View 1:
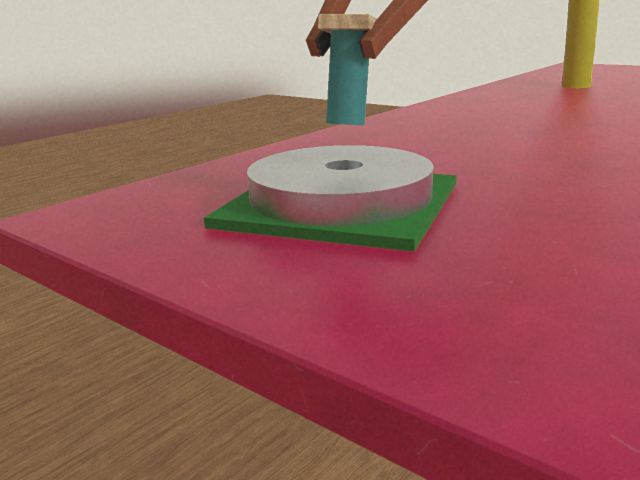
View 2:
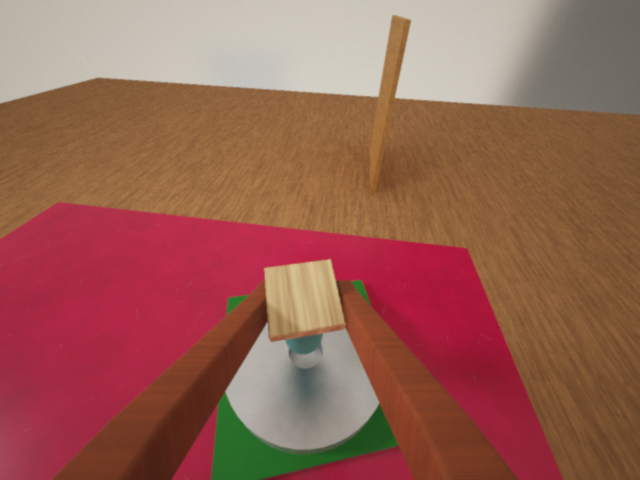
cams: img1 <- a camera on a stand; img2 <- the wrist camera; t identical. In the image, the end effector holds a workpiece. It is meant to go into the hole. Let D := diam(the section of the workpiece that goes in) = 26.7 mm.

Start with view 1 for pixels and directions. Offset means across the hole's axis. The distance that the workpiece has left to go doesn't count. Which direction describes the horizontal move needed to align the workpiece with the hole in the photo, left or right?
Left

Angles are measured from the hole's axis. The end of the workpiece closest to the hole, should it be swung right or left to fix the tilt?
It should be swung right.

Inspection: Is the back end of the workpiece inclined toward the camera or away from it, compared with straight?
The back end is inclined 11° away from the camera.
